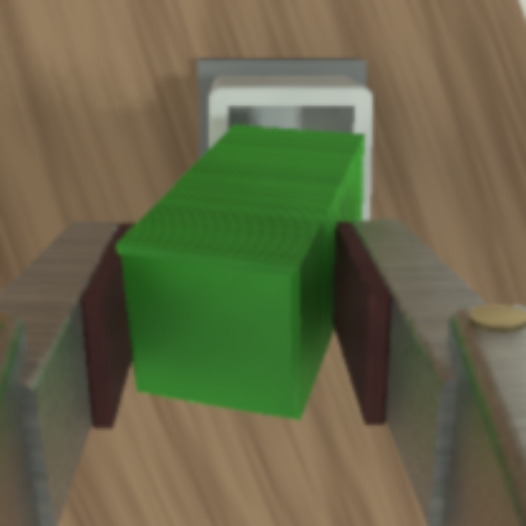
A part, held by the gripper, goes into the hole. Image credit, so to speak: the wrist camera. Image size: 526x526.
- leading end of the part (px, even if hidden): [299, 189]
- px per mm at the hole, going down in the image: 5.8
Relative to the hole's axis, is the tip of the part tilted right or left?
right
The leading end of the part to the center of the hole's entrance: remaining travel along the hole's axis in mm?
Can't tell exactly from nearly end-on: about 2 to 17 mm. A side view would settle it.
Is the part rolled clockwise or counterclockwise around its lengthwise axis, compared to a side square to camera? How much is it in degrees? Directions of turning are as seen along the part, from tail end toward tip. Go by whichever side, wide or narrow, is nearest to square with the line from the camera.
29° counterclockwise
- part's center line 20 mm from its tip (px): [263, 249]
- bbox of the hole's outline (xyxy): [228, 105, 354, 229]
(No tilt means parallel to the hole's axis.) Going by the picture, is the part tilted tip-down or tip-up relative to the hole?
tip-up
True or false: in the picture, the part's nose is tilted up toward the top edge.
True
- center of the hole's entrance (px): [291, 168]
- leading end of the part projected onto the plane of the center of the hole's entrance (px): [293, 172]
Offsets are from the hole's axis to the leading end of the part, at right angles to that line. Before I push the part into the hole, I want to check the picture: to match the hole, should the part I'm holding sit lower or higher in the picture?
higher
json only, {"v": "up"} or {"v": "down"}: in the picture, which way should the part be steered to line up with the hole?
{"v": "up"}
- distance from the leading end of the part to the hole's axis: 0.9 mm
